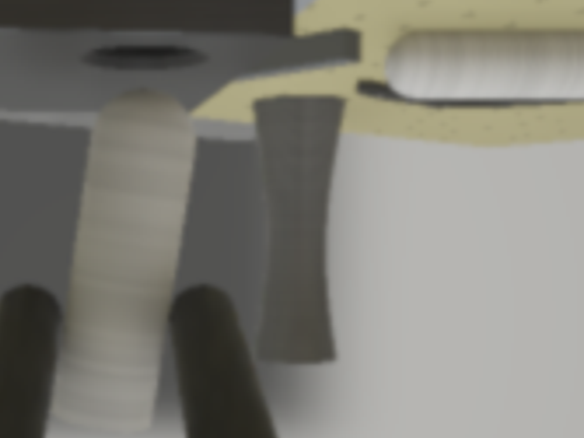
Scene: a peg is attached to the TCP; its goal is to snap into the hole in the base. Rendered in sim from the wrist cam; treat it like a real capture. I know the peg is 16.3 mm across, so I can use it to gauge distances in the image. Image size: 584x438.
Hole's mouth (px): (143, 58)
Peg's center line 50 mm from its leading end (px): (103, 401)
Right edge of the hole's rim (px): (198, 58)
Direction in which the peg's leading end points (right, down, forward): [0.15, -0.98, -0.14]

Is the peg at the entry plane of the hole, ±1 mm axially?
No
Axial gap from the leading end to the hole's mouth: 4.7 mm
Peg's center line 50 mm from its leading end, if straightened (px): (150, 409)
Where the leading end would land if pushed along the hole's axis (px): (151, 59)

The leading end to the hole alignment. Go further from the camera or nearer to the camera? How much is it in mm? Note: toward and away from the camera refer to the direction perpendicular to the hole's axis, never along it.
Can't tell exactly from this view: somewhere between 5.0 mm nearer and 8.0 mm further. I'd look again from closer, or from another side.

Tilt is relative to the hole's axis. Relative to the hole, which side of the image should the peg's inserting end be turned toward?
Left

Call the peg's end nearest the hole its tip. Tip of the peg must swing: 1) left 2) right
1

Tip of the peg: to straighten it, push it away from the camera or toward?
Away

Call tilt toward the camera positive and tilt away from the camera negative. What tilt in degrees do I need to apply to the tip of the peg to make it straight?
-3°
